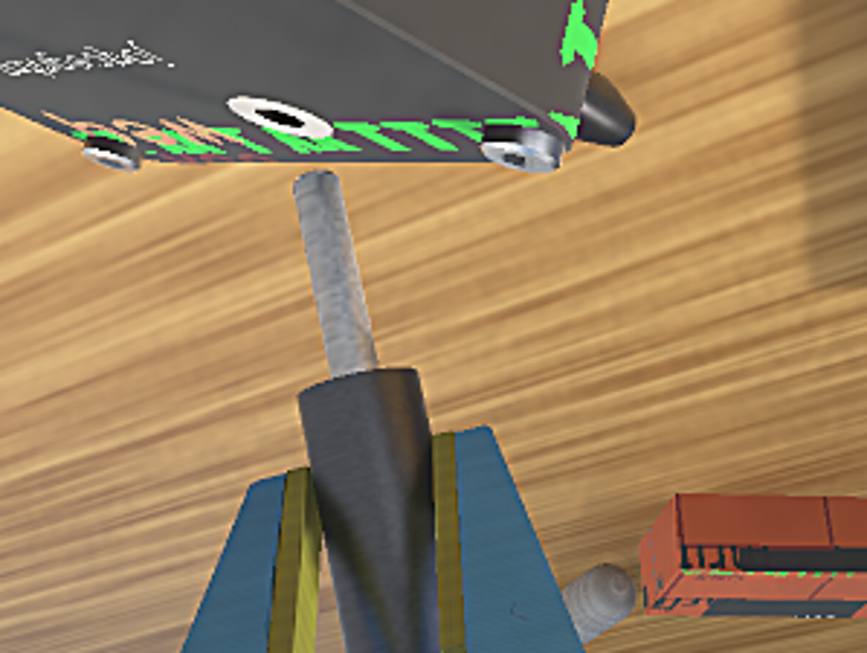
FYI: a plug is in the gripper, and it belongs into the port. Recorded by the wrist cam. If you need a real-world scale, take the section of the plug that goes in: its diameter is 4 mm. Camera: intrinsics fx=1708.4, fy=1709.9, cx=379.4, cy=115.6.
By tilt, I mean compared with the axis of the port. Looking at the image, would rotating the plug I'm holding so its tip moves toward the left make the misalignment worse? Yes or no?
Yes
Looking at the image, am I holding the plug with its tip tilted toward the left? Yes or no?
Yes
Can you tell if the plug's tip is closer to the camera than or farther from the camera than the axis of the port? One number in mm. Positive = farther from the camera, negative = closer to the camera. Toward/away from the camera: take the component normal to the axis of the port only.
0.2
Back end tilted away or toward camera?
toward
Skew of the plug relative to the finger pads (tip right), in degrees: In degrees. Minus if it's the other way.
0
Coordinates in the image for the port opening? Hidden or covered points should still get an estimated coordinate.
(280, 117)
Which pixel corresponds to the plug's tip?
(314, 175)
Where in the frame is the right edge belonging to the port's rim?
(305, 125)
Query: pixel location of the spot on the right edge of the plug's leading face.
(330, 173)
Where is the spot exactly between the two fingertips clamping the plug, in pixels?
(377, 471)
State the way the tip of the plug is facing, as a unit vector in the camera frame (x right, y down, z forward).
[-0.20, -0.92, 0.34]
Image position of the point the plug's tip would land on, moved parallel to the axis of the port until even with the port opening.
(327, 131)
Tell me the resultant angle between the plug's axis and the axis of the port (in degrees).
27
